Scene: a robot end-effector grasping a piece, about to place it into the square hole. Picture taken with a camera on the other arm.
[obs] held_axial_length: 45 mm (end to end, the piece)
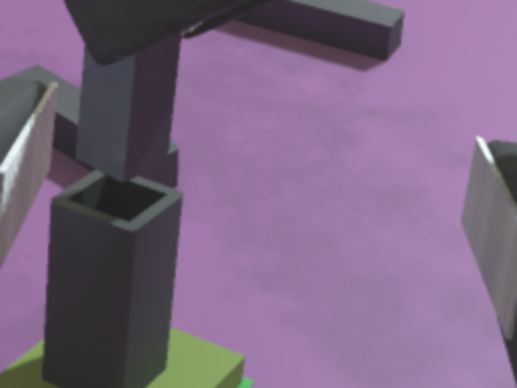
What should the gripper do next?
Roll the piece 10° counterclockwise, as seen from its rear end. Move the piece 1 mm away from the camera. Then slide it straight in.
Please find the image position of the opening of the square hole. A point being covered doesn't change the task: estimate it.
(118, 196)
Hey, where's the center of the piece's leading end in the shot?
(121, 163)
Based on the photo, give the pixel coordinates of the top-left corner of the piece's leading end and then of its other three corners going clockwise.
(75, 160), (120, 142), (167, 165), (122, 184)
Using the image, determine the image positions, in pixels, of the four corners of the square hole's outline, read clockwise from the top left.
(66, 199), (107, 172), (168, 194), (129, 222)
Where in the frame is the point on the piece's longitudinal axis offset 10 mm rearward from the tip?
(127, 100)
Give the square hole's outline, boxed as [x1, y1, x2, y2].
[66, 172, 168, 222]
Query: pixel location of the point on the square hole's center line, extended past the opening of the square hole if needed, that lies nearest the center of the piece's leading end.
(120, 160)
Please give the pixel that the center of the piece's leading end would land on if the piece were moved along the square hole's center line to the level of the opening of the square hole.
(118, 199)
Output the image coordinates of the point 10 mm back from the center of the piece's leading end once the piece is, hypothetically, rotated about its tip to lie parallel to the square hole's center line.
(126, 100)
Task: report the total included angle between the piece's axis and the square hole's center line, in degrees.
1
